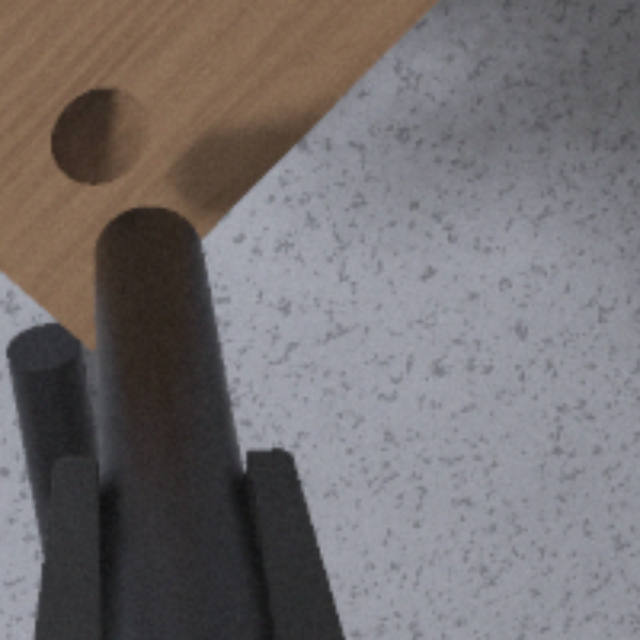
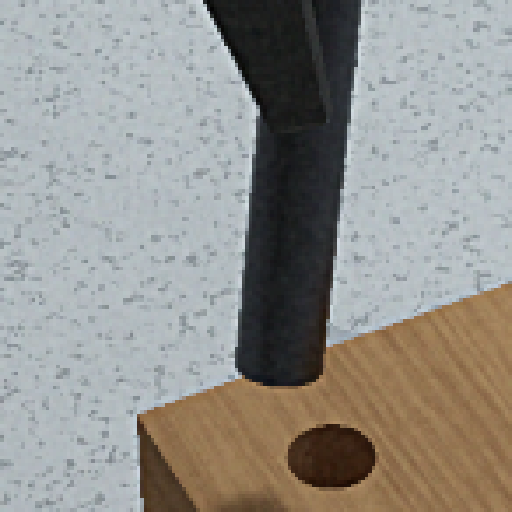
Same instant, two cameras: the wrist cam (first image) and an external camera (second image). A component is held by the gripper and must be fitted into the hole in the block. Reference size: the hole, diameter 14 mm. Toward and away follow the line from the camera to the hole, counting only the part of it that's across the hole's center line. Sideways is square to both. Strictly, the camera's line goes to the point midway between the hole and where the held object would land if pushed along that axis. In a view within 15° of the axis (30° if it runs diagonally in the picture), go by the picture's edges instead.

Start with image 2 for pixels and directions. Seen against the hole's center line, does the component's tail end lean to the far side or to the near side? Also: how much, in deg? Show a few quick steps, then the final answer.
If it were straight, the component would be seen about 45° from end-on
It's seen about 62° from end-on
Its tail end leans 62 - 45 = 17° to the far side, so its tip points to the near side
Answer: 17° to the far side
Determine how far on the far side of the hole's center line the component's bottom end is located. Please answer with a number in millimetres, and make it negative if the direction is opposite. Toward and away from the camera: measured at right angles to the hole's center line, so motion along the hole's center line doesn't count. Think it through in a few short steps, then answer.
Image 2: tip at (278, 366), hole at (331, 457)
Image 1: tip at (148, 256), hole at (100, 136)
Let g be the gap along the axis, d the offset away from image 2's camera, and s the offset to the right in image 2
s ≈ -8.0 mm
In image 2 it looks 13.7 mm out along the axis: 0.69 g + 0.72 d + 0.01 s = 13.7
In image 1 it looks -4.5 mm across the axis (right is positive): -0.94 d + 0.33 s = -4.5
Solving: g = 17.9 mm, d = 2.0 mm
Answer: +2.0
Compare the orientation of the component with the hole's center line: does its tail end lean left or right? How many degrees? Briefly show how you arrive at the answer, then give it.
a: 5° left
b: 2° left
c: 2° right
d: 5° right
Tip at (278, 366)
50 mm back along its center line: (309, 59)
If it were straight, that would be at (275, 113)
The difference has a component of 33.3 px right
At about 7.02 px/mm, that's 33.3 / 7.02 = 4.7 mm
Its tail end leans asin(4.7 / 50) = 5° that way, so its tip points left
Answer: d
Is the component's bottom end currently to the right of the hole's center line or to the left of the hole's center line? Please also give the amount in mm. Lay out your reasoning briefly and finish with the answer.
Tip at (278, 366), hole at (331, 457)
Gap along the axis ≈ 17.8 mm
Pushed straight in, it lands at (279, 448)
Its miss has a component of 51.5 px left
Scale that way ≈ 6.44 px/mm
Offset = 51.5 / 6.44 = 8.0 mm
Answer: 8.0 mm left
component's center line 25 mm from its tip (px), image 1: (160, 374)
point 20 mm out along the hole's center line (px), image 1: (154, 203)
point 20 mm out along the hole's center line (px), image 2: (331, 365)
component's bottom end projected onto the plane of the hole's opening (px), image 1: (102, 192)
